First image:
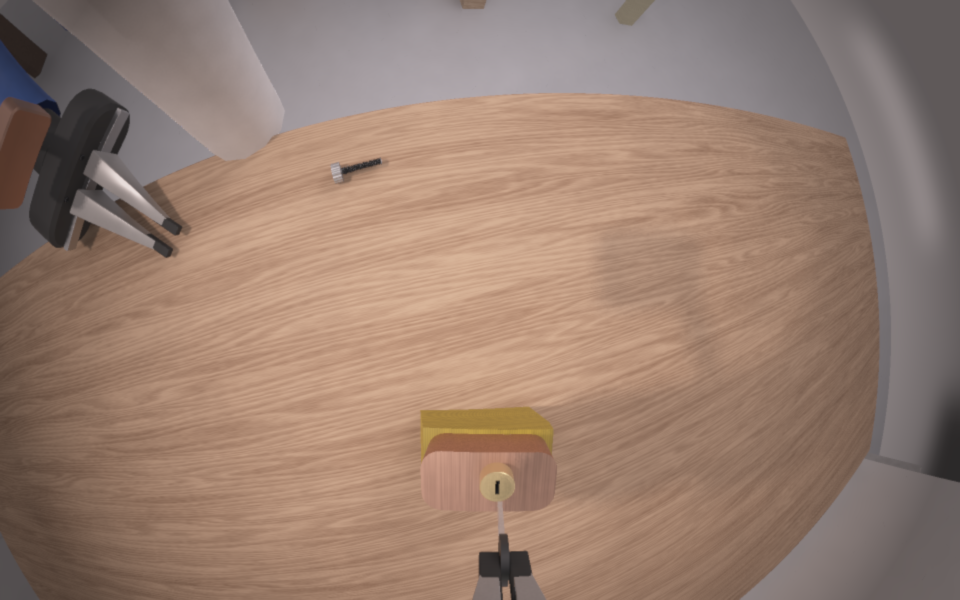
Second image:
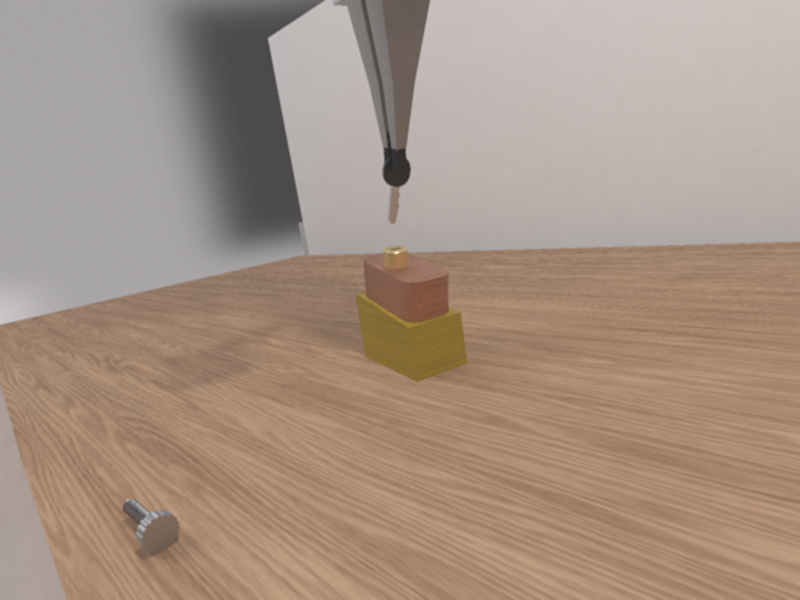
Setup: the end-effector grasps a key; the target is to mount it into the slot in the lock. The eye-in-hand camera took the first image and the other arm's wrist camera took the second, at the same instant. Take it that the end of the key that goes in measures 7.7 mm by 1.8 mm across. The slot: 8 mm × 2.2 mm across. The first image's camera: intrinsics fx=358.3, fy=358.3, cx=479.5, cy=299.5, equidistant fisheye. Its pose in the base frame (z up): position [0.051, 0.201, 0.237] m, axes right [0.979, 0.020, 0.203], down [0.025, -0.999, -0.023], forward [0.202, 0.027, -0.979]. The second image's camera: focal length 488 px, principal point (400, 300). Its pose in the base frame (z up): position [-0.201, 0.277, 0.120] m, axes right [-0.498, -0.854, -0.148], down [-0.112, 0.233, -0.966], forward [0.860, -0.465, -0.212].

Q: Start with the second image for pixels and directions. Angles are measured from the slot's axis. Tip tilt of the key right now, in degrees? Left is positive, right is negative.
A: +7°

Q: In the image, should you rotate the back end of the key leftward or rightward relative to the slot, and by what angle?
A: Leftward, 7°

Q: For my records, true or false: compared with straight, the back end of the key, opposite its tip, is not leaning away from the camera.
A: False

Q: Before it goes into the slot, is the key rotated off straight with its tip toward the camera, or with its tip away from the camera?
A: It's rotated with its tip toward the camera.
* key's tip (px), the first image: (499, 503)
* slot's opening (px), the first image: (497, 487)
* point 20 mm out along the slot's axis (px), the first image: (499, 508)
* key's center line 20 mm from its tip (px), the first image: (501, 534)
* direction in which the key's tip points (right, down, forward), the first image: [0.00, -0.12, 0.99]
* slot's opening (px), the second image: (395, 249)
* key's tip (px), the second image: (392, 223)
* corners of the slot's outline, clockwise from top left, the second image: (389, 249), (399, 247), (401, 248), (391, 250)
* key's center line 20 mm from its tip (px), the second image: (395, 193)
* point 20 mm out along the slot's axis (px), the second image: (394, 220)
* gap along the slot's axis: 1.79 cm
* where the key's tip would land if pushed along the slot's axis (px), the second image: (394, 249)
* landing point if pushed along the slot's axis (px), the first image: (497, 485)

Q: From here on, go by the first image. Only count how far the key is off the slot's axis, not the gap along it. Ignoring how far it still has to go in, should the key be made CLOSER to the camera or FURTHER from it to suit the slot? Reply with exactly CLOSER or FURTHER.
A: FURTHER

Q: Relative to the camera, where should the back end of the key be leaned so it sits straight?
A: Toward the camera

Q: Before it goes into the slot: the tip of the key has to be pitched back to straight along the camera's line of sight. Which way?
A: Away from the lens
